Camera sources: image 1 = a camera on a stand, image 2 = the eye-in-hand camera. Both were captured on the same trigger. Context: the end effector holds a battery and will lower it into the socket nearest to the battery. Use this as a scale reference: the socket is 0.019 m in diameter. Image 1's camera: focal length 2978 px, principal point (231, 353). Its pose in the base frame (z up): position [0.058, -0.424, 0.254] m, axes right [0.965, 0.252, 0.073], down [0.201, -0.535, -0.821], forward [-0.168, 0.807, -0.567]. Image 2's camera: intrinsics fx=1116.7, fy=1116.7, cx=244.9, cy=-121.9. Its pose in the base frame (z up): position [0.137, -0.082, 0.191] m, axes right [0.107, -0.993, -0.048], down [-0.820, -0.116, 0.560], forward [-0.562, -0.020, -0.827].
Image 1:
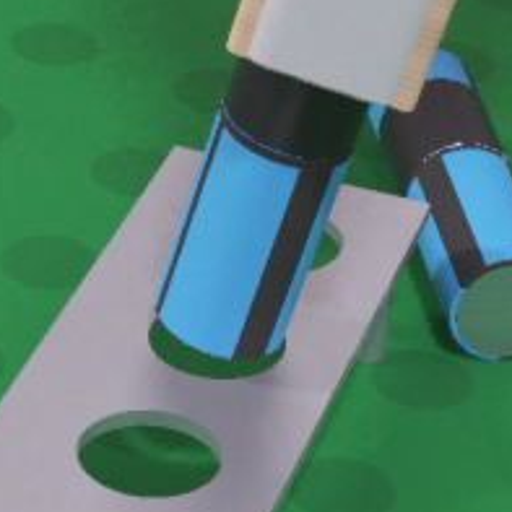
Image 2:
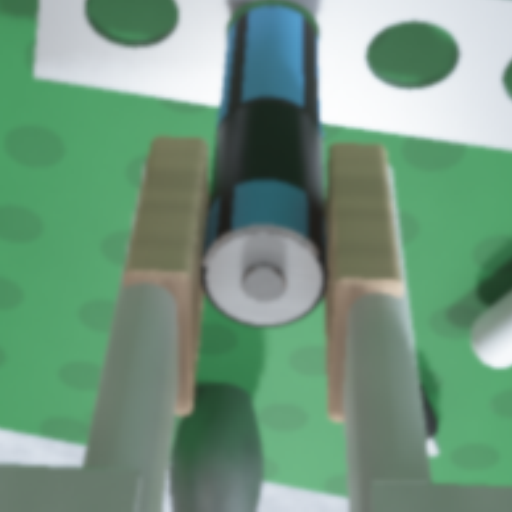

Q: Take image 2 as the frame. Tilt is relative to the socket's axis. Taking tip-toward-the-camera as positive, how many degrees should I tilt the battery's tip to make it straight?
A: 12 degrees
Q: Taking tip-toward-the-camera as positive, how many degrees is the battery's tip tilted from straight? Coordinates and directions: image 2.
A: -12 degrees
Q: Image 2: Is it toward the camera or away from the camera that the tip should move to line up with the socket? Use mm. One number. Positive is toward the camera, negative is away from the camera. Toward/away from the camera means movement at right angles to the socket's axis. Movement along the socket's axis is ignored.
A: 0
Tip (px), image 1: (218, 319)
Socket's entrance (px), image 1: (217, 339)
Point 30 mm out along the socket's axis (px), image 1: (233, 150)
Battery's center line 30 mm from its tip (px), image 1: (282, 140)
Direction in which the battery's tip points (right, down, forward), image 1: [-0.28, 0.77, 0.58]
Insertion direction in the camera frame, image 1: [-0.07, 0.82, 0.57]
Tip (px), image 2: (272, 46)
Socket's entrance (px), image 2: (272, 34)
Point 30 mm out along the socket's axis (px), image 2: (268, 149)
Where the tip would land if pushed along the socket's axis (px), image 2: (272, 34)
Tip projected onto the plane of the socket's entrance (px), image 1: (216, 339)
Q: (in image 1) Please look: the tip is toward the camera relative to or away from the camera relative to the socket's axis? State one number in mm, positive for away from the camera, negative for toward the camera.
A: 0
